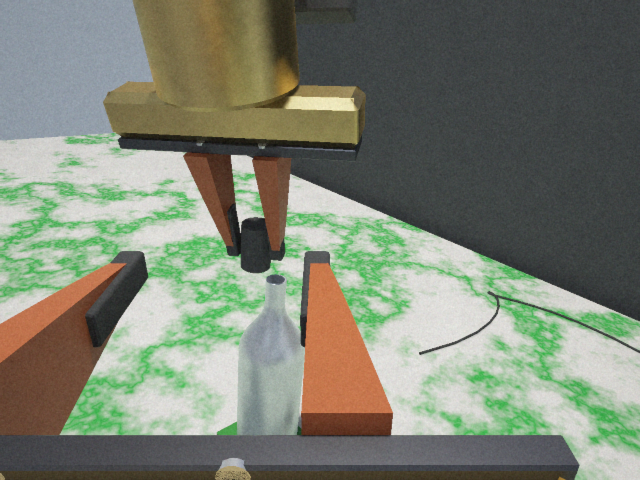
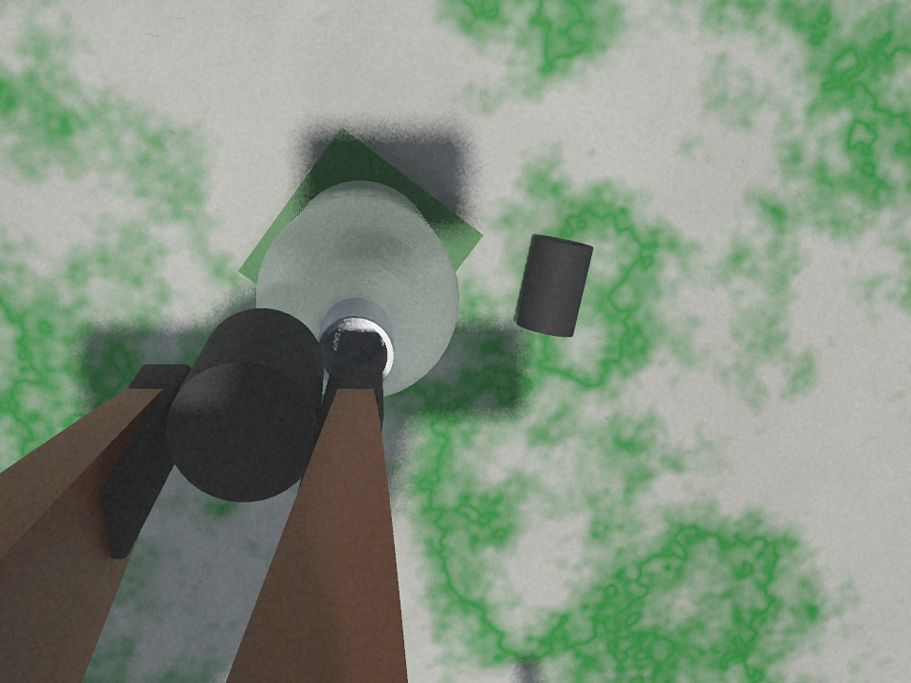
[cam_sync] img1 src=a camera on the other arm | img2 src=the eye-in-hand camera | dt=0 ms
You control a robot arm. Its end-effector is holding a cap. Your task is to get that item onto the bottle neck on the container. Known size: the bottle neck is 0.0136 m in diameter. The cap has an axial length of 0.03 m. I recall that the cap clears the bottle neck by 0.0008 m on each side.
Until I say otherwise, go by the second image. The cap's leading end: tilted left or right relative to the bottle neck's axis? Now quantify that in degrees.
Left, 1°
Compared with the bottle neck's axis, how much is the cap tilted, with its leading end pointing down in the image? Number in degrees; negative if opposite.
-3
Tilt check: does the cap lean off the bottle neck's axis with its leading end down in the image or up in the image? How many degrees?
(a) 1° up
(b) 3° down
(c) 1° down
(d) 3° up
d
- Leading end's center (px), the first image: (255, 265)
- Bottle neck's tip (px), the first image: (276, 279)
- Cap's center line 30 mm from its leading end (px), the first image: (257, 224)
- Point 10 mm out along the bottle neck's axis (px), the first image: (277, 265)
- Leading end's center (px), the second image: (263, 366)
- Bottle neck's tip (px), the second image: (354, 355)
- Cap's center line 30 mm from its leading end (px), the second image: (243, 433)
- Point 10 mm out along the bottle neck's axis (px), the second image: (353, 369)
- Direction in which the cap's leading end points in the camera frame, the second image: [-0.11, -0.27, 0.96]
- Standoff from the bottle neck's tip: 7 mm
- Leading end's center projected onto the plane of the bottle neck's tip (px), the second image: (268, 356)
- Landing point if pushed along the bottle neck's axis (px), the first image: (255, 274)
